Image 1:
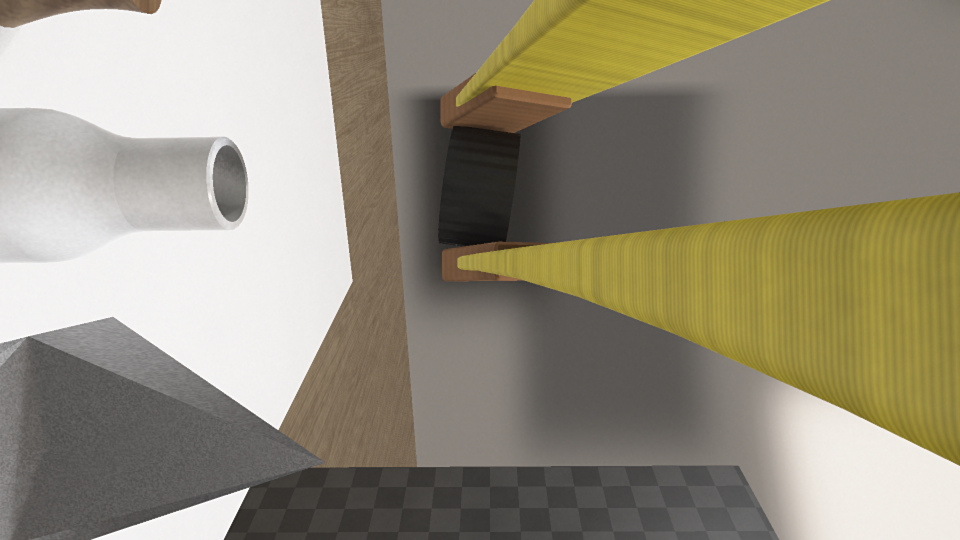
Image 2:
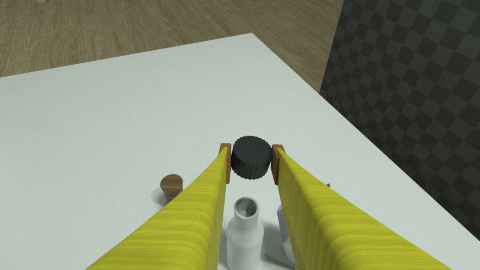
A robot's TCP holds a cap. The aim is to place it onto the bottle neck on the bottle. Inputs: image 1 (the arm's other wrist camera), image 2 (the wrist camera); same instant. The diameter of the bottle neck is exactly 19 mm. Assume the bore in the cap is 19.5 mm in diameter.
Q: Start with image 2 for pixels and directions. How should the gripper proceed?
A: Swing the cap's rear end 8° to the left, pivoting on its leading end. Move the cap 4.9 mm toward the viewer. Then guide it straight on.
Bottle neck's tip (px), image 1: (230, 183)
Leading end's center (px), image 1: (447, 184)
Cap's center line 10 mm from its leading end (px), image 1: (493, 191)
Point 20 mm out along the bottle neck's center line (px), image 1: (327, 182)
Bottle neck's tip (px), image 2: (246, 207)
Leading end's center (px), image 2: (249, 164)
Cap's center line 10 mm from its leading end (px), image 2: (252, 154)
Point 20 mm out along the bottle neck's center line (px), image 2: (247, 192)
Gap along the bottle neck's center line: 44.2 mm
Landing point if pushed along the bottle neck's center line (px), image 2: (246, 201)
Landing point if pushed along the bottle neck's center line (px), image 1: (240, 187)
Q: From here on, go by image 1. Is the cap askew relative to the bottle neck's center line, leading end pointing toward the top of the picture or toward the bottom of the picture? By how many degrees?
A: Up, 9°
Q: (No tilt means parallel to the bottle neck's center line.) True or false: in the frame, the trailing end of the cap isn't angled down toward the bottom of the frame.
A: False
